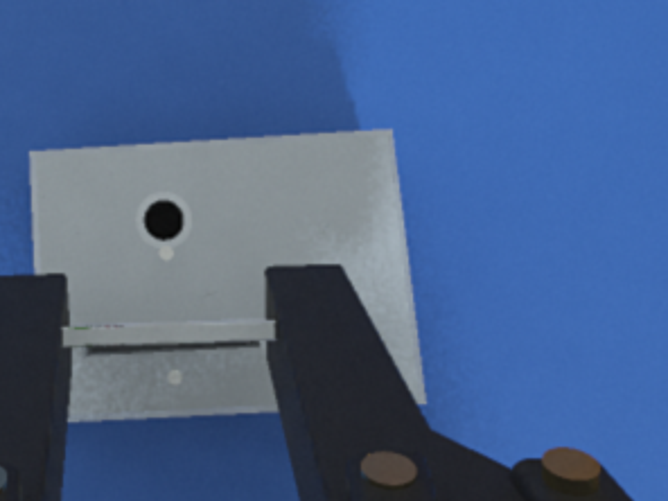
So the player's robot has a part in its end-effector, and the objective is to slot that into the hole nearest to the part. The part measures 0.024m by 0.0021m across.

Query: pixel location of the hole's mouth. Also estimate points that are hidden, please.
[172, 342]
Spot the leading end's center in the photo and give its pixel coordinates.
[170, 329]
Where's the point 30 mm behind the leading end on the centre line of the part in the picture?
[168, 333]
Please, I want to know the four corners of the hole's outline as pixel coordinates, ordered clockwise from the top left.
[85, 337], [259, 328], [260, 347], [86, 356]
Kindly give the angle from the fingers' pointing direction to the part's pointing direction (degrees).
28°
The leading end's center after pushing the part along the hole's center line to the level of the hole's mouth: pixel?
[170, 329]
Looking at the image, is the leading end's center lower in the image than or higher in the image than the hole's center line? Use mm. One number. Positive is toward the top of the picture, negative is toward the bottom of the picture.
+1.8
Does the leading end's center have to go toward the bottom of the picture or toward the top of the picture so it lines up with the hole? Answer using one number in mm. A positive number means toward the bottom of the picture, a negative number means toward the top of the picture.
+1.8
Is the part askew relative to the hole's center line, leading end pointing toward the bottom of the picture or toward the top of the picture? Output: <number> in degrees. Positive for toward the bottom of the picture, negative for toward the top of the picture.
0
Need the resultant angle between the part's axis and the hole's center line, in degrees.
1°
